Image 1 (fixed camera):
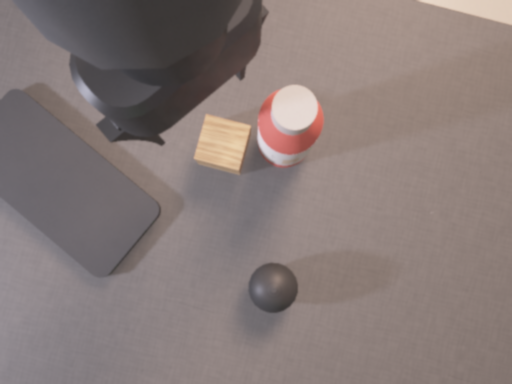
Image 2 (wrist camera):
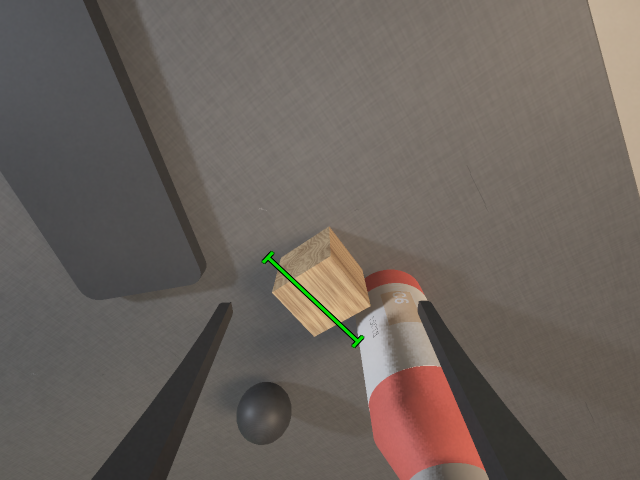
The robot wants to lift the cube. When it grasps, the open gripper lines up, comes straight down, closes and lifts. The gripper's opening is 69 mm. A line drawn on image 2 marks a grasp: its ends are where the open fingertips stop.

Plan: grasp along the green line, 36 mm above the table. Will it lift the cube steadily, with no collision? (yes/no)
no
